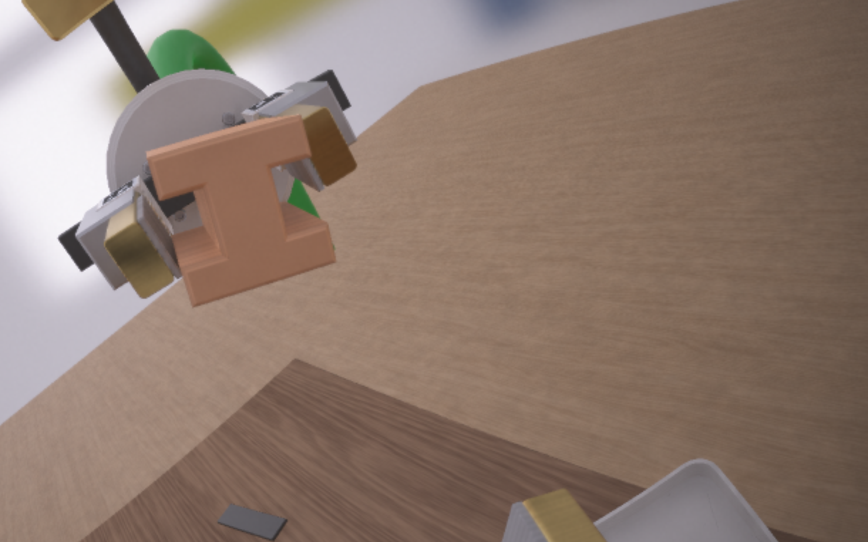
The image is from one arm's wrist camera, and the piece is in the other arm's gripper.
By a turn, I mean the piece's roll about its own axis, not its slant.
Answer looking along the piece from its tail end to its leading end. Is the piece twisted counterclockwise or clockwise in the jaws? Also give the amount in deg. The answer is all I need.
Counterclockwise, 16°
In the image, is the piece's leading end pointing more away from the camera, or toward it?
Toward
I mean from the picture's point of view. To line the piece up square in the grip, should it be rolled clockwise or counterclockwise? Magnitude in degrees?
Counterclockwise, 16°
